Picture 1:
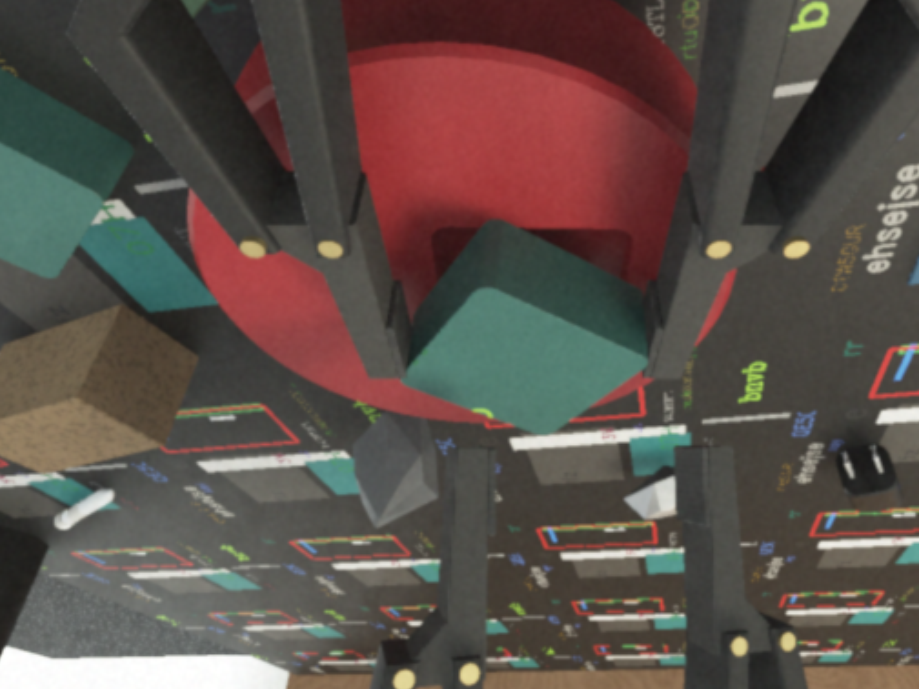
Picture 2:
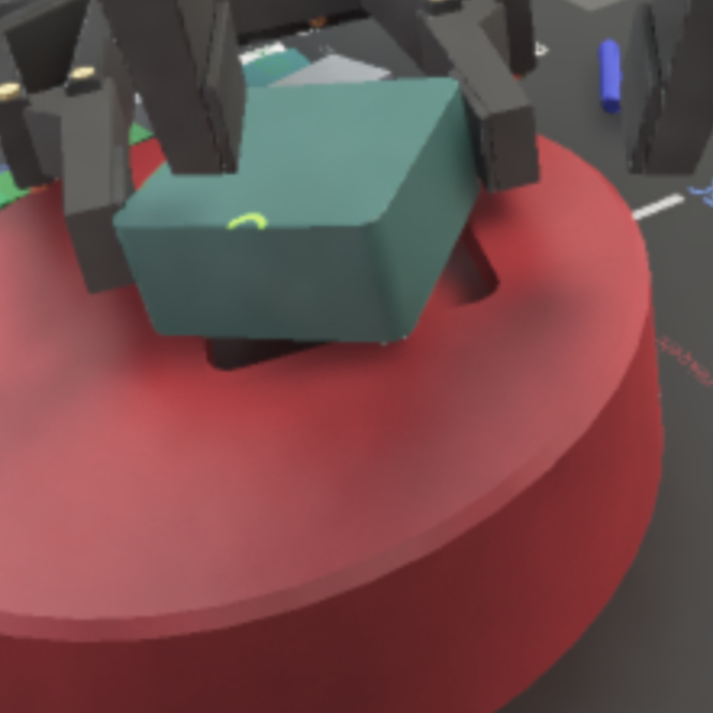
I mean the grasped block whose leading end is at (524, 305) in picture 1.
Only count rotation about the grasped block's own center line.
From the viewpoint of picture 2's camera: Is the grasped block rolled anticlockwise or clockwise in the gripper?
Clockwise
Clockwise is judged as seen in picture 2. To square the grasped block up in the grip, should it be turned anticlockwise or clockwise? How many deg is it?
32 degrees anticlockwise
